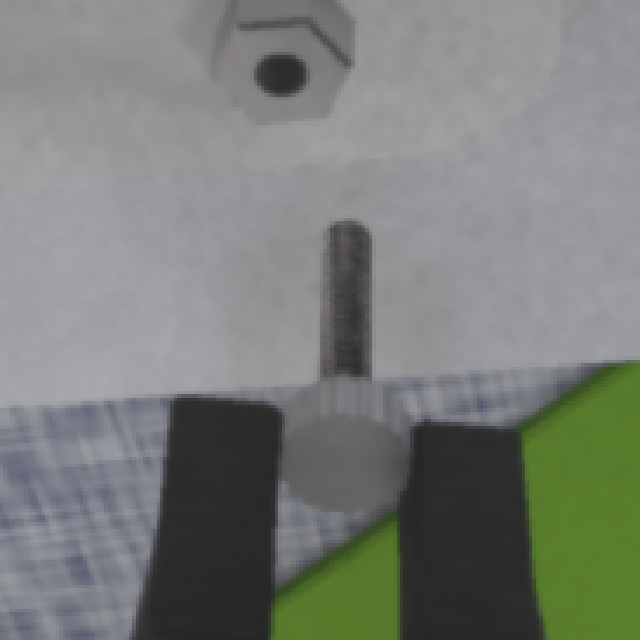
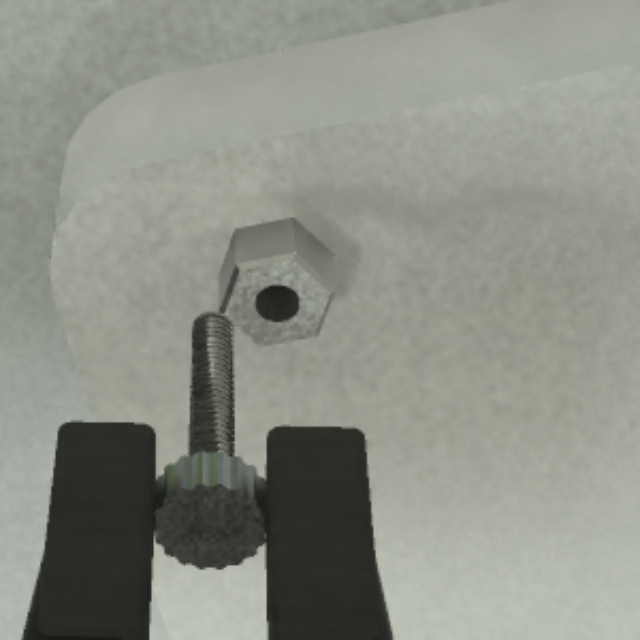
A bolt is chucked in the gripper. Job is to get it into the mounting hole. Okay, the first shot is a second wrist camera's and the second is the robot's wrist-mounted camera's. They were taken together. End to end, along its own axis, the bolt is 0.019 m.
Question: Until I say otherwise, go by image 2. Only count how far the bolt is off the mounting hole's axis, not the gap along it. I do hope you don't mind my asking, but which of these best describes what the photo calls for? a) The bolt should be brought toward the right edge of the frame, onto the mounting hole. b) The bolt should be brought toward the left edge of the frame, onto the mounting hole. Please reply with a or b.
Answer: a
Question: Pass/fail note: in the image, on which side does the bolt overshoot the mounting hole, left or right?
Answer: Left
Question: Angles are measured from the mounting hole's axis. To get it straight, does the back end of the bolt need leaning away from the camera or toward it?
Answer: Toward the camera
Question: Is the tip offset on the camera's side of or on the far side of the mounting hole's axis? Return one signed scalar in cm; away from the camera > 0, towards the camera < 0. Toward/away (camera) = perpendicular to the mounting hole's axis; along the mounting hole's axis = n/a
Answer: -0.48
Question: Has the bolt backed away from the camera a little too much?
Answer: No
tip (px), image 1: (347, 238)
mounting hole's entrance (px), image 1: (281, 75)
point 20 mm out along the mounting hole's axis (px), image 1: (265, 291)
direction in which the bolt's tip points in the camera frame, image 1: [0.03, -0.49, 0.87]
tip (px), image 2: (213, 326)
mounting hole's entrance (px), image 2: (277, 303)
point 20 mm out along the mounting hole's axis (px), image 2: (285, 481)
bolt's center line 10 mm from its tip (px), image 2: (211, 424)
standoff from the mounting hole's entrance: 0.94 cm
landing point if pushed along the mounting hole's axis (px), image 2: (213, 251)
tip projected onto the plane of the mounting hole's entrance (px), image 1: (350, 141)
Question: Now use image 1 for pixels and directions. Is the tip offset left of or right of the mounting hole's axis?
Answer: right
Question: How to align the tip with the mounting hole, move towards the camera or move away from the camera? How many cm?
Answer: 0.50 cm towards
